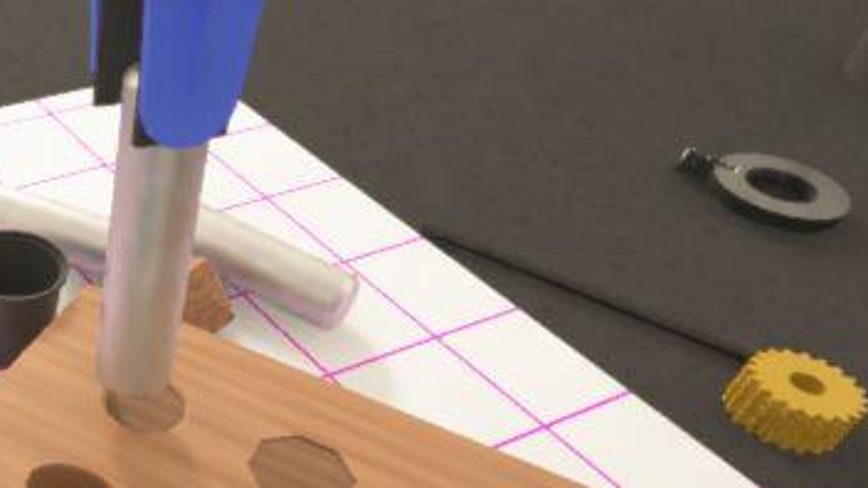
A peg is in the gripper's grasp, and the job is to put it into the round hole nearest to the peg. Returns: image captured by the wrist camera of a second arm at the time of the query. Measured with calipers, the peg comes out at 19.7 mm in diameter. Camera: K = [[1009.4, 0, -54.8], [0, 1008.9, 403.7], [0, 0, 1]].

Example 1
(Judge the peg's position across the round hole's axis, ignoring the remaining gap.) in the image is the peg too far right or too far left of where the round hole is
too far left
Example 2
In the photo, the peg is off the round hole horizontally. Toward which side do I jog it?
The right side
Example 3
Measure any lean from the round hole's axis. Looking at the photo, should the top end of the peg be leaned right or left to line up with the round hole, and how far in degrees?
Right, 3°
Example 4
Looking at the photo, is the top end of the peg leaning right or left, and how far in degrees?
Left, 3°
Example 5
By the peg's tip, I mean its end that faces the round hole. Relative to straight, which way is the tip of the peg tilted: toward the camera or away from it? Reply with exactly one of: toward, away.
toward
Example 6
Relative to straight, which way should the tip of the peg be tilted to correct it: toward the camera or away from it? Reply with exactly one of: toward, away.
away
